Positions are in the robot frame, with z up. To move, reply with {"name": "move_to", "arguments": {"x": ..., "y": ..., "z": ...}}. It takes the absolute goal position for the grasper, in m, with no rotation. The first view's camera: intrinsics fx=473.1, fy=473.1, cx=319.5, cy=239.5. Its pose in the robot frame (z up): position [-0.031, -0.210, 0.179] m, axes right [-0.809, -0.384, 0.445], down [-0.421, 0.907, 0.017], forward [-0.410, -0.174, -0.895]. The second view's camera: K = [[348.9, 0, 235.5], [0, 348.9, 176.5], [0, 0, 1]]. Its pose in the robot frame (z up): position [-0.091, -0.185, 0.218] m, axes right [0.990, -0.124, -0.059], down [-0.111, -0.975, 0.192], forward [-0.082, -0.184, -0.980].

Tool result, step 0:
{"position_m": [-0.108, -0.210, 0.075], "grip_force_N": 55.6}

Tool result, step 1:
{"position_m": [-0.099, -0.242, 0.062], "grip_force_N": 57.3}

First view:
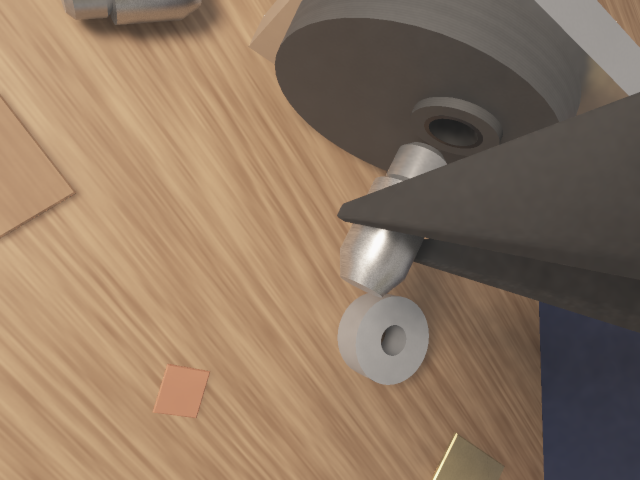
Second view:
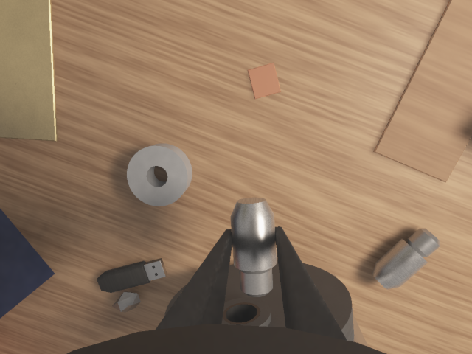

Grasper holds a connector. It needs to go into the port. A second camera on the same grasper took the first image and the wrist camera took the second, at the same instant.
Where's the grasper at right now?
[-0.099, -0.242, 0.062]
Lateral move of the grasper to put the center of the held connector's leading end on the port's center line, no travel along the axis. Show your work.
Now at [-0.099, -0.242, 0.062]
Move by [-0.009, 0.000, -0.004]
x: -0.099 - 0.009 = -0.108
y: -0.242 + 0.000 = -0.242
z: 0.062 - 0.004 = 0.058
Answer: {"name": "move_to", "arguments": {"x": -0.108, "y": -0.242, "z": 0.058}}
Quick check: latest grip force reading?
57.3 N
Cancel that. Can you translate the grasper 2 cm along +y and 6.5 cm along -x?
{"name": "move_to", "arguments": {"x": -0.164, "y": -0.222, "z": 0.062}}
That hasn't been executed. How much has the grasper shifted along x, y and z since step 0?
[0.009, -0.032, -0.013]
